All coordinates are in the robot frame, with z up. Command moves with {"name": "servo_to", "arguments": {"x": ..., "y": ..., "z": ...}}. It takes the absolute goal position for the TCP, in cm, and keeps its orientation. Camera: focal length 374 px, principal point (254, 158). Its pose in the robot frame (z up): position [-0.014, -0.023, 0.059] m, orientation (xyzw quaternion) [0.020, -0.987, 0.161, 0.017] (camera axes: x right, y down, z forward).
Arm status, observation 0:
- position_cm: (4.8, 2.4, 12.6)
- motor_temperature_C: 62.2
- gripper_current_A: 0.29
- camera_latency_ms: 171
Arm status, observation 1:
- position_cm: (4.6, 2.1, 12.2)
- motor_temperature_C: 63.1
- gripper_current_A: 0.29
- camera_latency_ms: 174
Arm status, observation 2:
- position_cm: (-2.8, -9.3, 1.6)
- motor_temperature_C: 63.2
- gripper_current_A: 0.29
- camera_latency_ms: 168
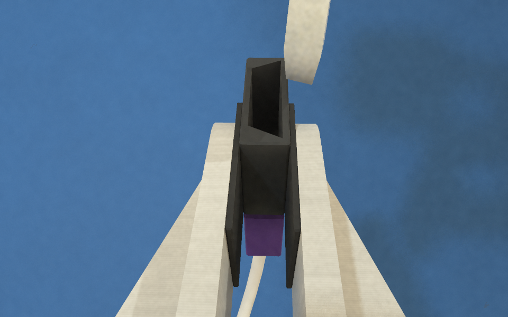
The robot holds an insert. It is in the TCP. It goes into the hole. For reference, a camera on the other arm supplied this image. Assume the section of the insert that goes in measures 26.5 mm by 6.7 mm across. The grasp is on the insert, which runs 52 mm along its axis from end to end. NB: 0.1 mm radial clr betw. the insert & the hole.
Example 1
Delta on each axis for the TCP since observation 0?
(-7.6, -11.7, -11.0)
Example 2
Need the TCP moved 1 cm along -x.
{"name": "servo_to", "arguments": {"x": -3.8, "y": -9.3, "z": 1.6}}
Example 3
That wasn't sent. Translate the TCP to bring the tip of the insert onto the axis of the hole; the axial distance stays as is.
{"name": "servo_to", "arguments": {"x": -2.1, "y": -9.3, "z": 1.6}}
